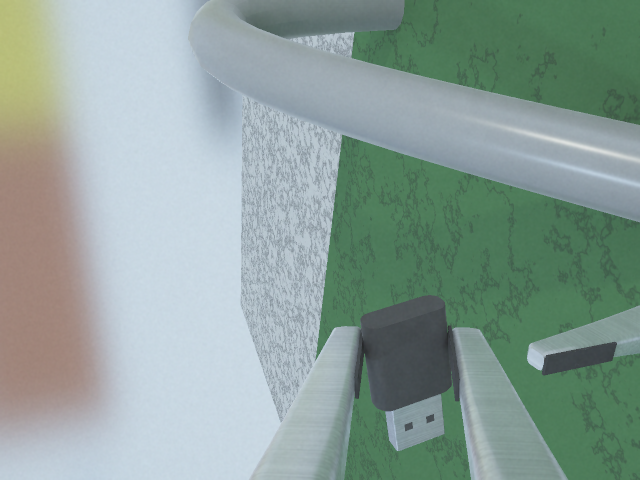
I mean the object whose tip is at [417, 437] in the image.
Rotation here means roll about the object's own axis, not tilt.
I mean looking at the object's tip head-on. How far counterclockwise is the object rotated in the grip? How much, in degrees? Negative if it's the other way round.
-27
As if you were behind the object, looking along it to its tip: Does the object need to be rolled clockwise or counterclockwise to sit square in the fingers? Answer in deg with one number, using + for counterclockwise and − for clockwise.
-27
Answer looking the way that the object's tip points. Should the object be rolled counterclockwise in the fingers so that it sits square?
No
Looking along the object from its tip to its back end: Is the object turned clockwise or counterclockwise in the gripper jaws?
Clockwise
